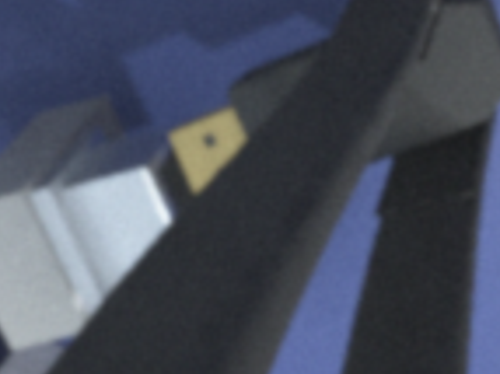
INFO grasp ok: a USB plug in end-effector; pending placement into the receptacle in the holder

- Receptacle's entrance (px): x=182, y=195
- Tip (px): x=190, y=163
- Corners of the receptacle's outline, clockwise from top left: x=173, y=152, x=202, y=218, x=190, y=240, x=160, y=172
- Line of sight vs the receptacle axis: 60°
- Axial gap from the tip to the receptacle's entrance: 3 mm
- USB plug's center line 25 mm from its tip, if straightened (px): x=345, y=121
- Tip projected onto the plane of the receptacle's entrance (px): x=170, y=168

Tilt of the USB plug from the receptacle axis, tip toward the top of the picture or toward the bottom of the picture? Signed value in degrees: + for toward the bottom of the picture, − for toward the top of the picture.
+6

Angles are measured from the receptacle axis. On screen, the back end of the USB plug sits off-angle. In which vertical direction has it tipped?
Up

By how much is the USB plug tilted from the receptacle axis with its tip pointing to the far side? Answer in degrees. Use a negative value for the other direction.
+4

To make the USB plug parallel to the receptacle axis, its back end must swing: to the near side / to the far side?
Far side

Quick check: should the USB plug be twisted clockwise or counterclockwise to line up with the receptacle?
counterclockwise

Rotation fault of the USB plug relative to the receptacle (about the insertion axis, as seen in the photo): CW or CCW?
CW

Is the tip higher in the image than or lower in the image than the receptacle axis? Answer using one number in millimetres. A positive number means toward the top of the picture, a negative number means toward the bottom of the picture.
+4

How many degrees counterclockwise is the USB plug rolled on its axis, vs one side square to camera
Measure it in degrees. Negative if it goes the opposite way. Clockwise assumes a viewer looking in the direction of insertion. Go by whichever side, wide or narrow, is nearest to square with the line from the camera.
+14
